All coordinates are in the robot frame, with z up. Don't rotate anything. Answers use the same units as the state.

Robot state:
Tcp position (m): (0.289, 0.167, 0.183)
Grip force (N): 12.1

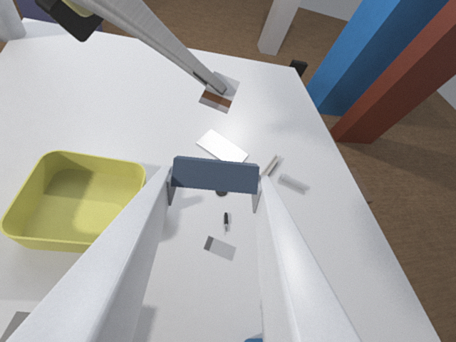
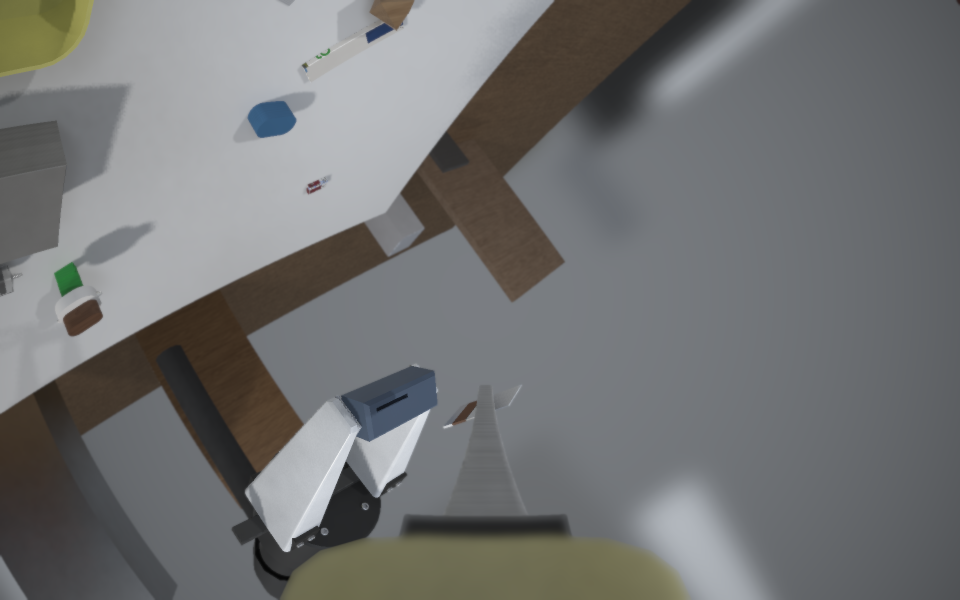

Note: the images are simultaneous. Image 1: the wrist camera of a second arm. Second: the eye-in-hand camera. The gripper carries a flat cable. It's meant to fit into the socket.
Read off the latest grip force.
12.1 N
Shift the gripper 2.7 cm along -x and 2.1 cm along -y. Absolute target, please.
(0.262, 0.146, 0.183)
